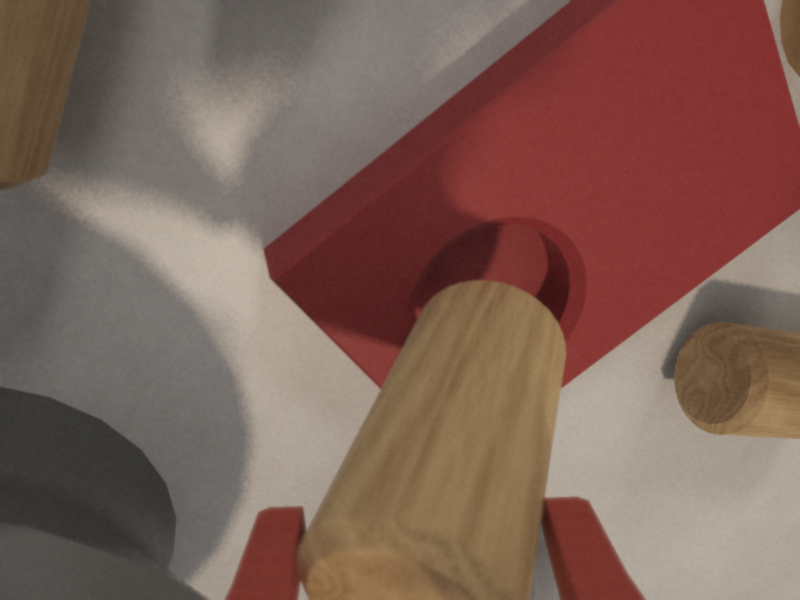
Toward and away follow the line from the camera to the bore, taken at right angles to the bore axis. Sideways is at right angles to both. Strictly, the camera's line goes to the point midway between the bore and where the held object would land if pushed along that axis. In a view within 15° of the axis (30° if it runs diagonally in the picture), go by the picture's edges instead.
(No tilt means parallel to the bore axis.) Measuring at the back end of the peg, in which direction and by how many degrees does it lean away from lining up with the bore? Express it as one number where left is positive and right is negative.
+28°
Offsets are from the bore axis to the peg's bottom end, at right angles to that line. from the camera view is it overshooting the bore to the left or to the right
to the left
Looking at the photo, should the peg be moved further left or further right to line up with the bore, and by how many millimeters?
Further right, 4.1 mm
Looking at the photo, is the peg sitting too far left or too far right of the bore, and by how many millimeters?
Too far left, 4.1 mm
